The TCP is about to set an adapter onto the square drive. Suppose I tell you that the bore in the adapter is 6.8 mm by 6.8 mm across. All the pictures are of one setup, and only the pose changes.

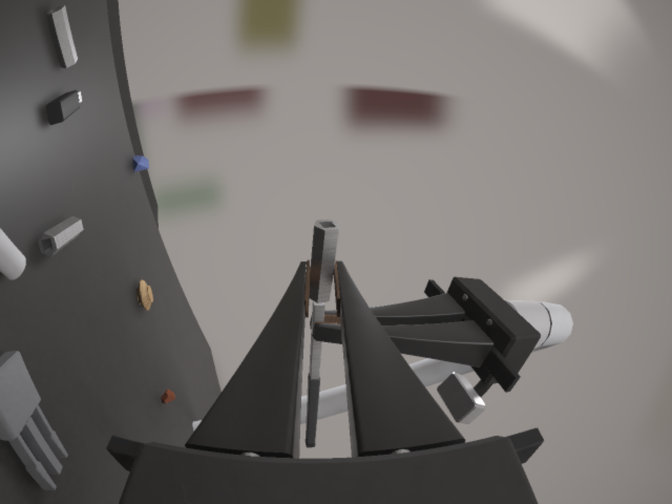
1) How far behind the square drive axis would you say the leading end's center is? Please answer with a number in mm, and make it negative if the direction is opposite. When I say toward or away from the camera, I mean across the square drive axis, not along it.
0.0

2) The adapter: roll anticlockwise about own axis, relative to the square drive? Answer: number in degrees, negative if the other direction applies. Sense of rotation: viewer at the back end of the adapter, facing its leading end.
10
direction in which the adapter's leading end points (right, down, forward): [-0.10, 0.87, 0.49]
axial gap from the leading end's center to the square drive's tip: 4.4 mm

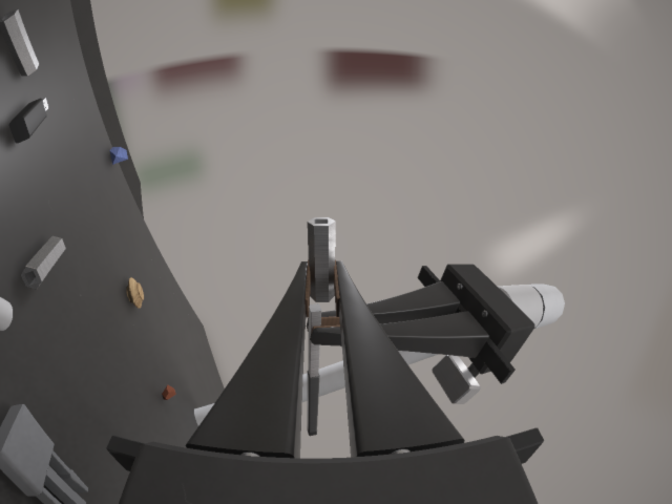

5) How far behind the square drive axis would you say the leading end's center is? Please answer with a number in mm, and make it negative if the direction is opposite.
3.4

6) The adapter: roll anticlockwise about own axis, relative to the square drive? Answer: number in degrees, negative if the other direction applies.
-14
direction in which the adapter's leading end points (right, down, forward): [0.00, 0.91, 0.42]
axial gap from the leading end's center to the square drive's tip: 5.8 mm

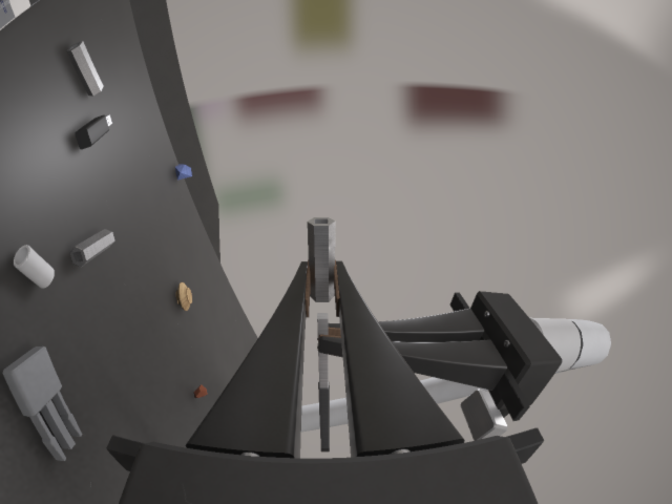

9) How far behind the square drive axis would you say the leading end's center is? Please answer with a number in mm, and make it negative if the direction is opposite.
0.0

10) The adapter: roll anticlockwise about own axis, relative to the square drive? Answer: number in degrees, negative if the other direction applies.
0
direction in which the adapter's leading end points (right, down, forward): [0.00, 0.91, 0.42]
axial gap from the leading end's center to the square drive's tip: 14.1 mm

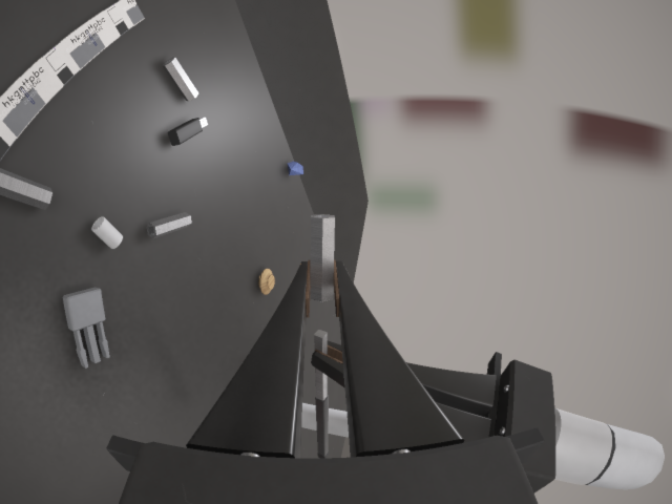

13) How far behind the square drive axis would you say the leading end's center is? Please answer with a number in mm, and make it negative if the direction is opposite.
-3.2

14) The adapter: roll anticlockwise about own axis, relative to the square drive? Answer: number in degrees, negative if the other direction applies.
-1
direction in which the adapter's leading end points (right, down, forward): [-0.02, 0.97, 0.25]
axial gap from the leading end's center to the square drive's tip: 29.7 mm

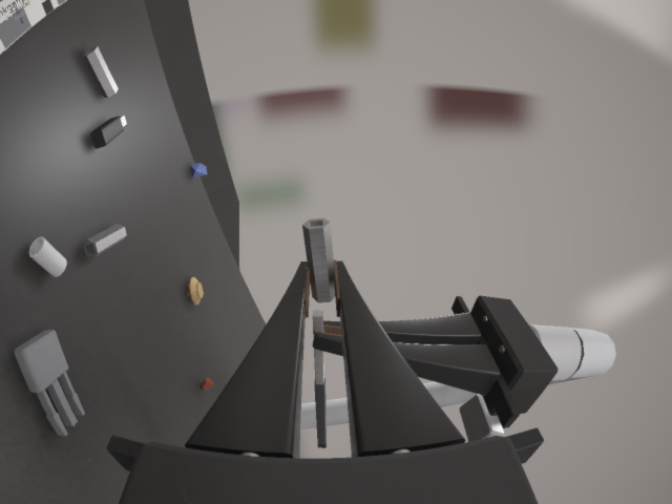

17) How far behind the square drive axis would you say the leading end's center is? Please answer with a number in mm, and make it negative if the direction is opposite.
-5.3

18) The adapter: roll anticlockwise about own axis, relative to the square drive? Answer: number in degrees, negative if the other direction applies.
4
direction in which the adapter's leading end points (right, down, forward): [0.08, 0.88, 0.46]
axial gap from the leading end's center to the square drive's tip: 16.3 mm
